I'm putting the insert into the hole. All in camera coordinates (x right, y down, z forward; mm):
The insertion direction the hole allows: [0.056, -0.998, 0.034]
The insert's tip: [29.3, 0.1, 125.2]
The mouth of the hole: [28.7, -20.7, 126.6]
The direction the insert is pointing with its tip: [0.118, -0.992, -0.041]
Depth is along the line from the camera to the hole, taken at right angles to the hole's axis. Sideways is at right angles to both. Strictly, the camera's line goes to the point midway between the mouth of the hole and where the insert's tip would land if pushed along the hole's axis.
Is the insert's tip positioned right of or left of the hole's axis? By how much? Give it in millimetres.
2 mm right
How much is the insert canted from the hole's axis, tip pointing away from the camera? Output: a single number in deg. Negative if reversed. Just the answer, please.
-3.4
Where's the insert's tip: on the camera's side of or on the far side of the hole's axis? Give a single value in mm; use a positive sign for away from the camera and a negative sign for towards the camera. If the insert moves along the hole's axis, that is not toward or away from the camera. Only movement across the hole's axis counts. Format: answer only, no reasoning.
0
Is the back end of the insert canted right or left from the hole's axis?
left
